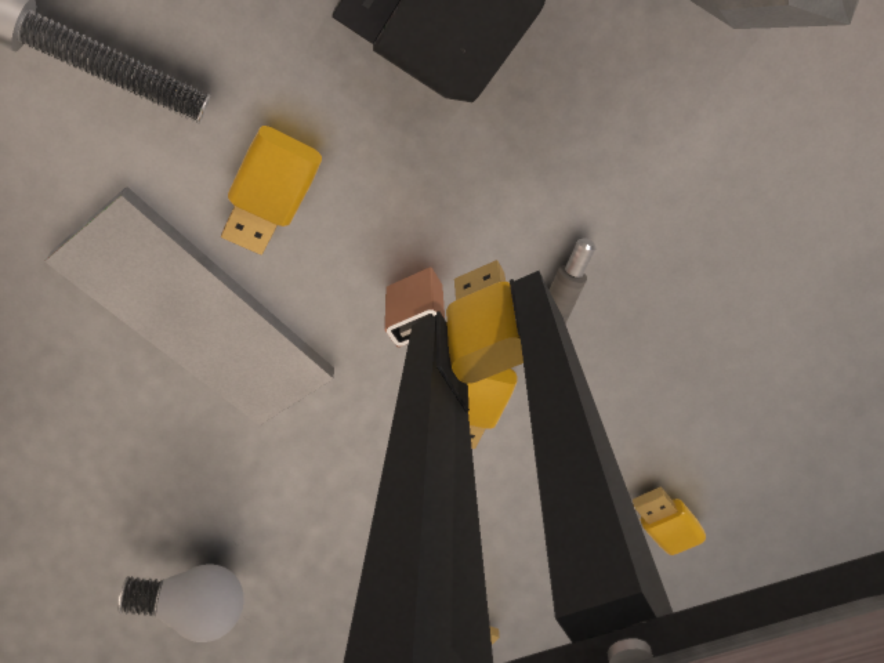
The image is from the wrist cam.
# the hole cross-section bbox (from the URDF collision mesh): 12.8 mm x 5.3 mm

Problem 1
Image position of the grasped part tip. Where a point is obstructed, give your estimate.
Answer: [479, 275]
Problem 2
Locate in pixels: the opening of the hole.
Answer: [415, 328]
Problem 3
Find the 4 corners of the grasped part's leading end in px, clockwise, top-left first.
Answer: [453, 278], [497, 259], [504, 272], [461, 291]
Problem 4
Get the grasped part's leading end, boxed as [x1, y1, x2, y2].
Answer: [453, 259, 504, 291]
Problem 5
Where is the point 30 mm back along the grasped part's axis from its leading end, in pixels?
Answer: [489, 352]
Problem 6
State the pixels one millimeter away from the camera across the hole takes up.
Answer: 2.9
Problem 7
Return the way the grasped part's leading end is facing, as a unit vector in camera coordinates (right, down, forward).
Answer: [-0.03, -0.61, 0.79]
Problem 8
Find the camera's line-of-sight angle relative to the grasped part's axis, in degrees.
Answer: 34.3°
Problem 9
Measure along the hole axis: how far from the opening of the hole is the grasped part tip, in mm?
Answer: 7.3 mm
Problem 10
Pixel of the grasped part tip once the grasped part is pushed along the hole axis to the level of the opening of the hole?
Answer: [476, 259]
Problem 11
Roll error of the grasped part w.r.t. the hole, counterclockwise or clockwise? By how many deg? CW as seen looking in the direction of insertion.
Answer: Counterclockwise, 0.2°
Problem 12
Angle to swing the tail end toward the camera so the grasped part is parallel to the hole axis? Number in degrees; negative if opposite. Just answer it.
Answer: 0.1
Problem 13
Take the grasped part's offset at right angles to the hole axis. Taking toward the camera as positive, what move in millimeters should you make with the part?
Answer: -20.7 mm
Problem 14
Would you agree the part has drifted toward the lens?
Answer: Yes
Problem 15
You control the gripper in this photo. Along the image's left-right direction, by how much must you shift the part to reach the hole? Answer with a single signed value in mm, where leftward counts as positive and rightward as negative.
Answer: +17.7 mm
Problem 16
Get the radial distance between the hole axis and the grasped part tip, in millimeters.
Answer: 27.2 mm
